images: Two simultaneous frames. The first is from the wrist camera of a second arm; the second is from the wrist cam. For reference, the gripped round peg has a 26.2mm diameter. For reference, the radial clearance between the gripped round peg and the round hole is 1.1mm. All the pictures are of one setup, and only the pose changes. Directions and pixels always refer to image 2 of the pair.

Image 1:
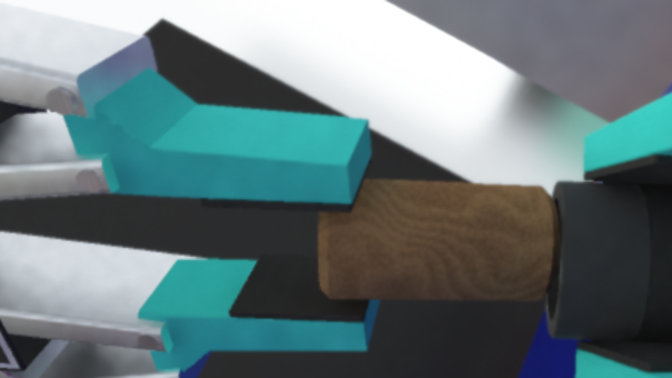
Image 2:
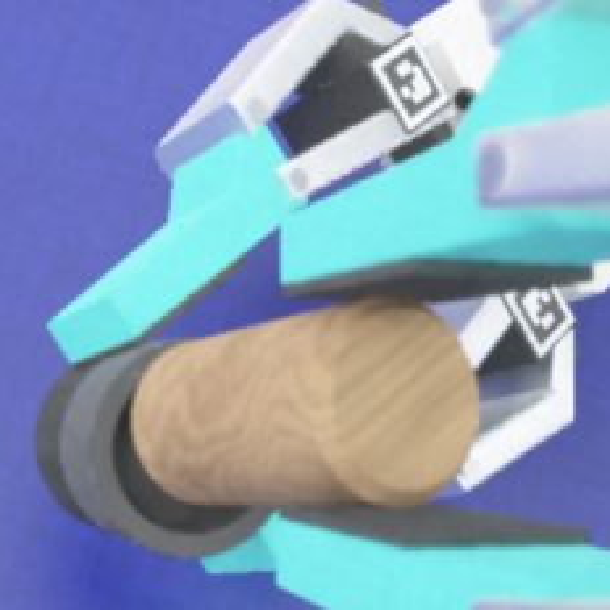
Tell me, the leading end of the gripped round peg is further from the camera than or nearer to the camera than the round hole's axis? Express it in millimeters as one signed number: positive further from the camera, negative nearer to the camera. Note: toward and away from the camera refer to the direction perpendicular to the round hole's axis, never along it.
0
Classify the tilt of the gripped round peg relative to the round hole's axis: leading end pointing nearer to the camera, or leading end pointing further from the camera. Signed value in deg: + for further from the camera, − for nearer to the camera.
-8
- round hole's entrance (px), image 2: (194, 448)
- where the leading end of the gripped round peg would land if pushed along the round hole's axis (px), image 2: (194, 423)

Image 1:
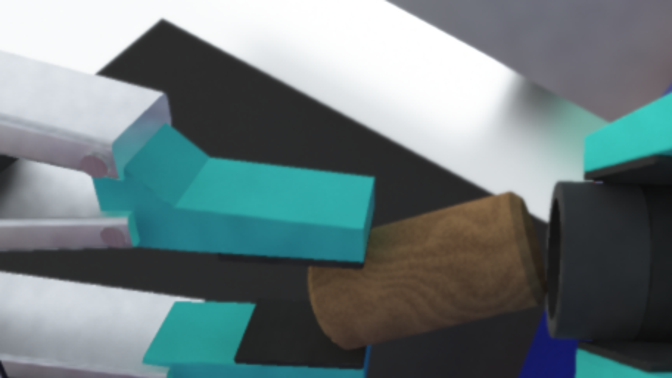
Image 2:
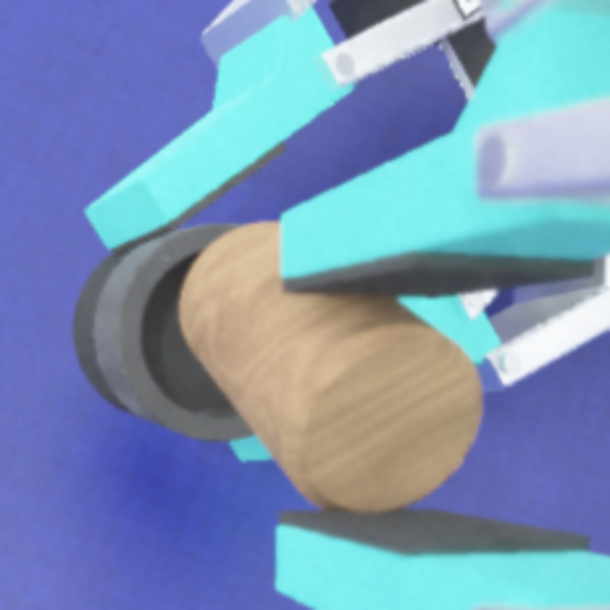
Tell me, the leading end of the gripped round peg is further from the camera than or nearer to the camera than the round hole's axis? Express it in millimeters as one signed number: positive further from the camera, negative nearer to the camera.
3
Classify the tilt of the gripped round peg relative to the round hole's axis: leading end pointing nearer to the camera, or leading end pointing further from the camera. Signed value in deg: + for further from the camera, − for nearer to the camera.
-1
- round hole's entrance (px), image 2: (223, 333)
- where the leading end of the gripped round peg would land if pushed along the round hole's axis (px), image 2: (244, 298)

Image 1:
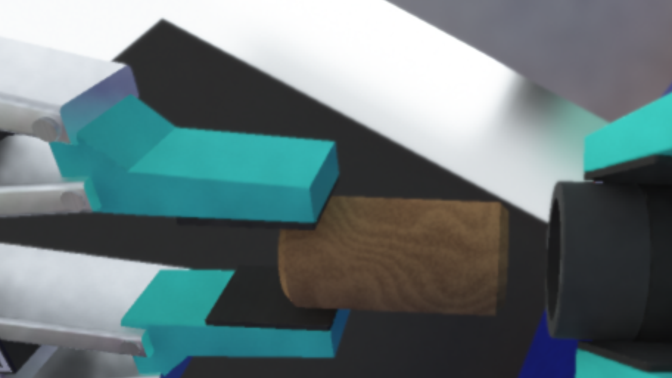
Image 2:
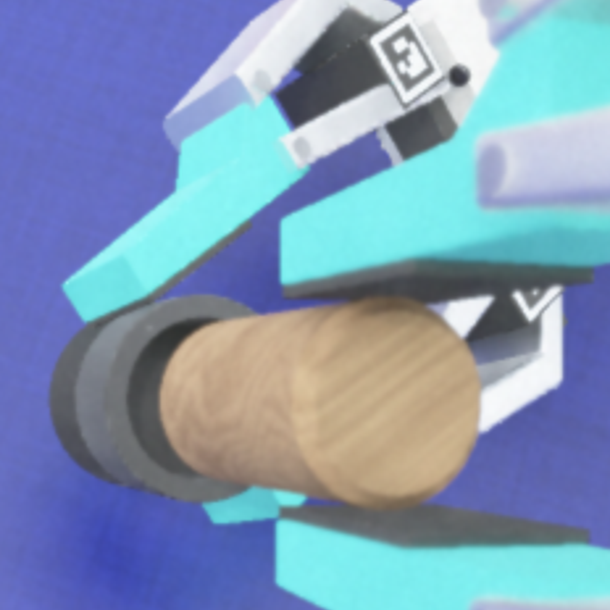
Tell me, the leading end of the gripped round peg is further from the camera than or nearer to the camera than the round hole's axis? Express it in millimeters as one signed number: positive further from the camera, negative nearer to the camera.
0
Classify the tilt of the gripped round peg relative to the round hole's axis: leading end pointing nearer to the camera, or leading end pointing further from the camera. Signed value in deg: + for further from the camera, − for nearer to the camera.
0
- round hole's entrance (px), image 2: (204, 398)
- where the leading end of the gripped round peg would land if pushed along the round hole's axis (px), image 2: (205, 401)

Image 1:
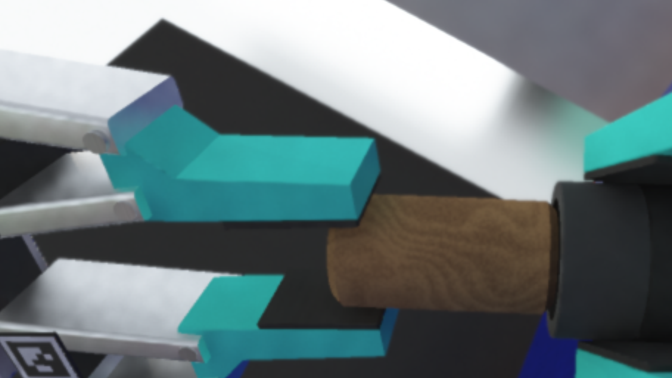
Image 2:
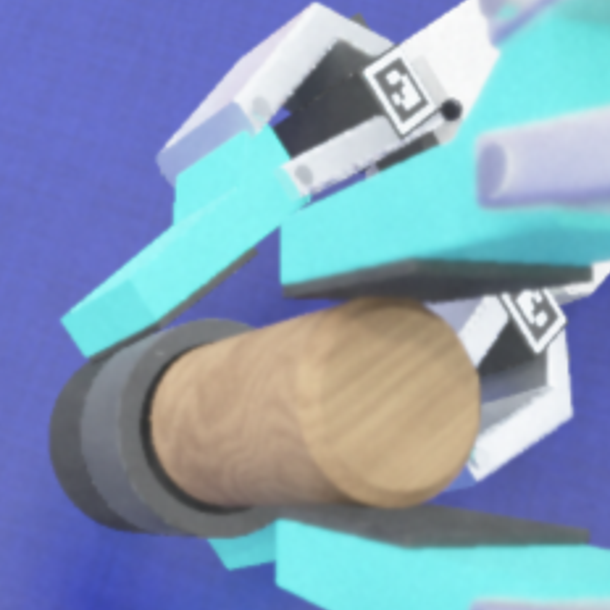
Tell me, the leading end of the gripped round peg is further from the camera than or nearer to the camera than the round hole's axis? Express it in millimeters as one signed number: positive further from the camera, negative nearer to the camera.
0
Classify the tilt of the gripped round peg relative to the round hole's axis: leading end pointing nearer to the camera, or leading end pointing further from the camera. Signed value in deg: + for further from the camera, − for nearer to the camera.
0
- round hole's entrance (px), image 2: (220, 428)
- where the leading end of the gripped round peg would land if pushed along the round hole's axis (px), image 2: (221, 425)
